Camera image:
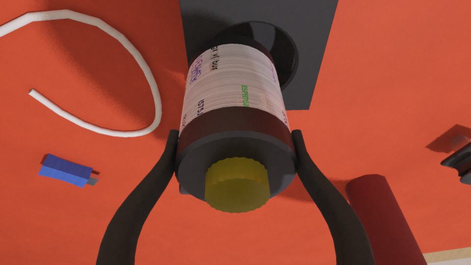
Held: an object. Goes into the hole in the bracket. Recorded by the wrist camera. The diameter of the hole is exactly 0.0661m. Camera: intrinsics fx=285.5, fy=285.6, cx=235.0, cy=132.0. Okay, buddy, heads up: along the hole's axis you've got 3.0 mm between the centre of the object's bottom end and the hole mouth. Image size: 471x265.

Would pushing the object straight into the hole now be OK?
Not yet. Move the object 14.1 mm right and 2.6 mm towards the camera. Then push it straight in.
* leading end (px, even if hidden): [231, 74]
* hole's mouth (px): [250, 66]
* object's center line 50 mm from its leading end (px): [234, 121]
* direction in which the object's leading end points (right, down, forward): [-0.04, -0.72, 0.69]
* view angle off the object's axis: 34 deg
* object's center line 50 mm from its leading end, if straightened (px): [234, 123]
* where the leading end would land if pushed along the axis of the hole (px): [231, 71]
